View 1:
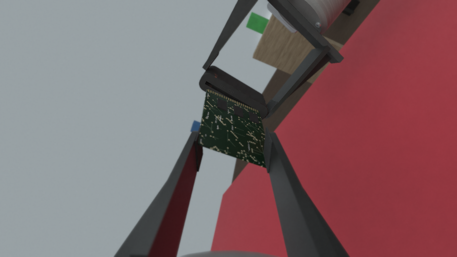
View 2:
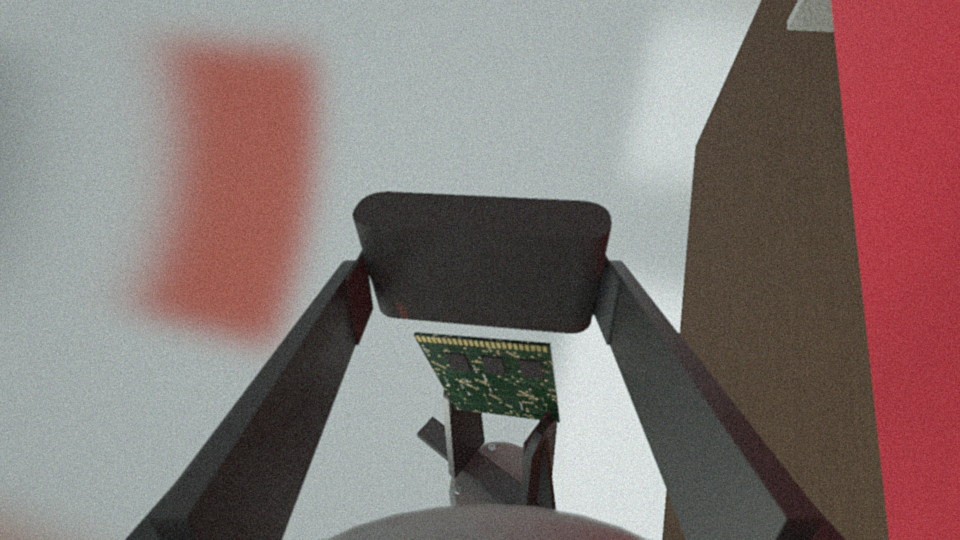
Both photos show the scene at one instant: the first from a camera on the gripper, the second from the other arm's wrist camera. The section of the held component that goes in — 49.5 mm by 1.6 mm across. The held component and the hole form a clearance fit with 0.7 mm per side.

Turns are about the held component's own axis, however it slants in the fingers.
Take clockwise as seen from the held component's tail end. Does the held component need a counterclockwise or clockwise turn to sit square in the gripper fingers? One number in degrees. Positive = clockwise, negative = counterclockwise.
-26
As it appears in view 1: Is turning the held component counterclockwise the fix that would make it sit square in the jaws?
Yes
